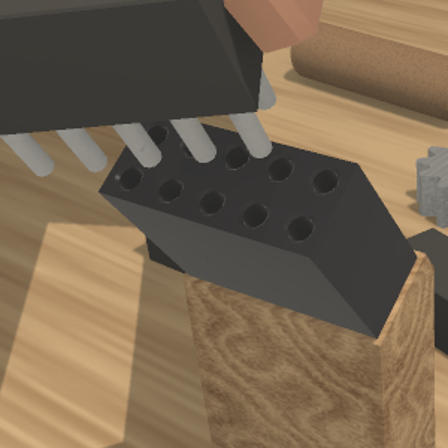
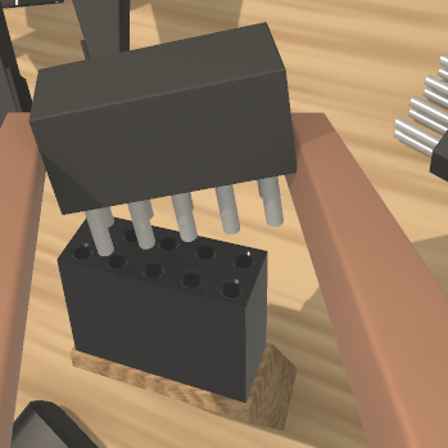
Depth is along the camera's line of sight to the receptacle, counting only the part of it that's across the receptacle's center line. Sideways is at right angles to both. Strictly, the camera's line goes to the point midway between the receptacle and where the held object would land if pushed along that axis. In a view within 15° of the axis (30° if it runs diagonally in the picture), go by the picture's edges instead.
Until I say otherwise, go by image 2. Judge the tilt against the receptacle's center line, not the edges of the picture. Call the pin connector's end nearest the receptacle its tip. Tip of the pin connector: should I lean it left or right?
Left.
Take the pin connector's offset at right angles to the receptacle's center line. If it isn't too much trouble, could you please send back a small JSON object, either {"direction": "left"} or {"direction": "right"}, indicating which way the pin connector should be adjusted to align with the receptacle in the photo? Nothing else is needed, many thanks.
{"direction": "left"}
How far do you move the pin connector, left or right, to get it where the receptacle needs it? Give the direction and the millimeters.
5.8 mm left
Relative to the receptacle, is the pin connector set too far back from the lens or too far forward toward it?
Too far forward toward the lens, 1.9 mm.
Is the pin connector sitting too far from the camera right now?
No
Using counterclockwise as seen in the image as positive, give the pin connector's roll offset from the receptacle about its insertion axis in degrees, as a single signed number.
25
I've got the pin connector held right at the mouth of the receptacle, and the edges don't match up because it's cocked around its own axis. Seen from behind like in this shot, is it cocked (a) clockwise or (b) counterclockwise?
b
